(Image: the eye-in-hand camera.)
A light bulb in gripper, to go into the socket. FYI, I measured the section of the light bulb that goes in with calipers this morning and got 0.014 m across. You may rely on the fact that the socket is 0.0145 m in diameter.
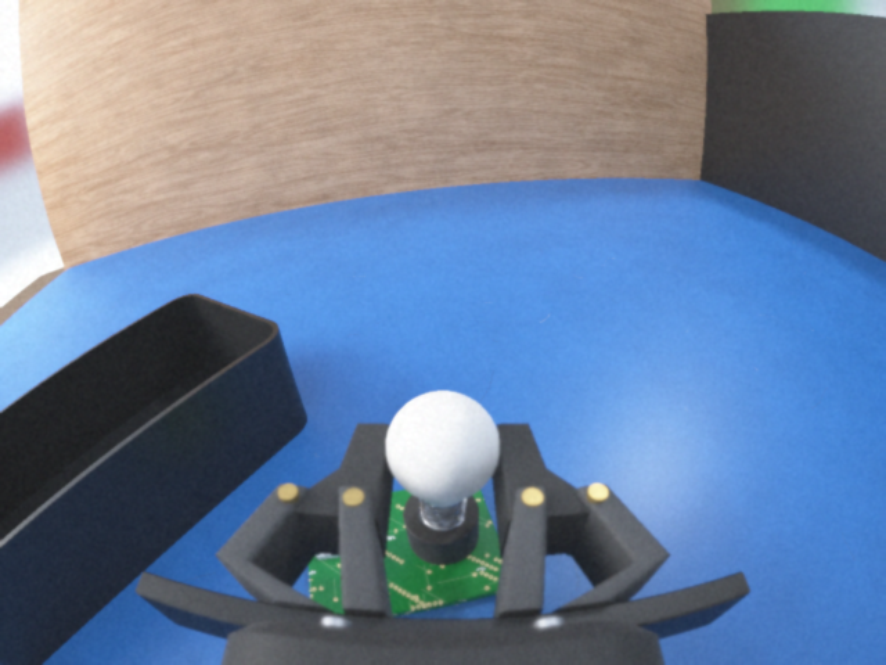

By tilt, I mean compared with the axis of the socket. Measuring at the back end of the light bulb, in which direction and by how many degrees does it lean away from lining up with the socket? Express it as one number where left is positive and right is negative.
-3°

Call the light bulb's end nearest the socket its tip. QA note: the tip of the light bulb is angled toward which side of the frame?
Left

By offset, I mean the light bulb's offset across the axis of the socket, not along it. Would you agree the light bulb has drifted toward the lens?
Yes

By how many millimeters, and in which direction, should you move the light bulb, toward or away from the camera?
1.1 mm away from the camera

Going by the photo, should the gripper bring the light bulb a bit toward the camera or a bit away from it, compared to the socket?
A bit away from the camera, 1.1 mm.
